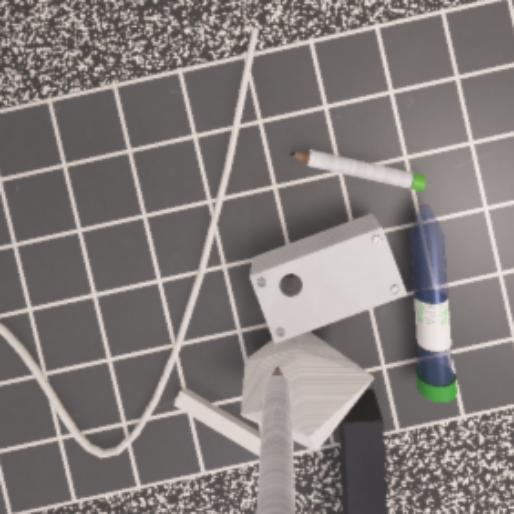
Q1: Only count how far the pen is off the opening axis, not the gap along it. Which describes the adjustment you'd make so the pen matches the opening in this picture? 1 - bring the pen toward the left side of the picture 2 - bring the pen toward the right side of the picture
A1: 2
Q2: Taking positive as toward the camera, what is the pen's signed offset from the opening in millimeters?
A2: +3.5 mm
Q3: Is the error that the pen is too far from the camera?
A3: No
